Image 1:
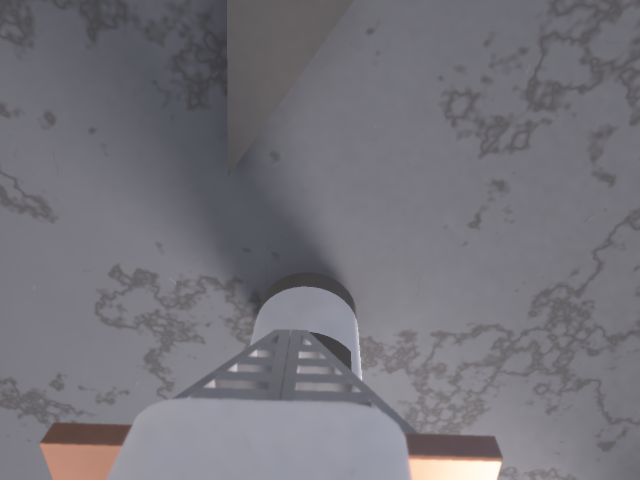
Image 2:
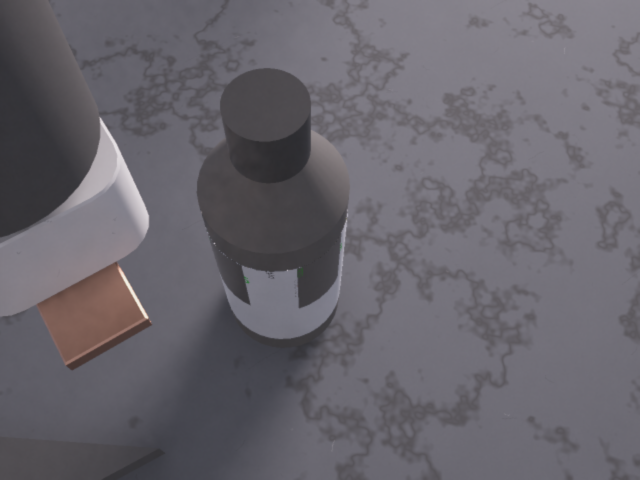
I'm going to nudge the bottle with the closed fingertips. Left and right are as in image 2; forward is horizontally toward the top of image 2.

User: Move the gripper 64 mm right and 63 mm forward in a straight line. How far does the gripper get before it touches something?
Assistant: About 40 mm
